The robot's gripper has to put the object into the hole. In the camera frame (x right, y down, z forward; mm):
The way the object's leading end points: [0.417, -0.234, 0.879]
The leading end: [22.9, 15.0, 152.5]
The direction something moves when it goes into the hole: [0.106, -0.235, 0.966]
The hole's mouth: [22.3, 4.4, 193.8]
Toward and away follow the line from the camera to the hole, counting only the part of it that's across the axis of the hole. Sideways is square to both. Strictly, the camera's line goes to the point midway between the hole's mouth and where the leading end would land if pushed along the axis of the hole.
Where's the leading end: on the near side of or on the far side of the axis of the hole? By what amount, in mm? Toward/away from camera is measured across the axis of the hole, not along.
far side, 1 mm
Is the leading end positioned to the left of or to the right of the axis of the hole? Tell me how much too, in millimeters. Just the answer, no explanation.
right, 5 mm
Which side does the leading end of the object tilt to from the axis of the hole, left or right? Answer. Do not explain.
right
